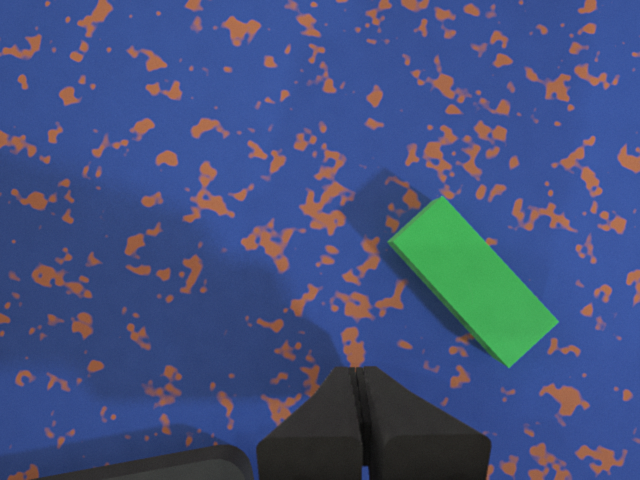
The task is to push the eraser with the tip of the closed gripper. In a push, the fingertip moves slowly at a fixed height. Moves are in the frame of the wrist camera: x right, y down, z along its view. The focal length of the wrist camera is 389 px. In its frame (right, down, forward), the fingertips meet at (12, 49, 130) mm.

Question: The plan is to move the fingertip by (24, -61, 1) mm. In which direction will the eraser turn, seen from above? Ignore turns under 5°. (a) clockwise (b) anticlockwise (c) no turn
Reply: a

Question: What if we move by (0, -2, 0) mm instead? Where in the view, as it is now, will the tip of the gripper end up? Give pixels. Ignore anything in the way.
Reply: (355, 379)

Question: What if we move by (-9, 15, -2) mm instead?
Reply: (329, 433)

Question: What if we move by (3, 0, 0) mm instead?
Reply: (365, 386)
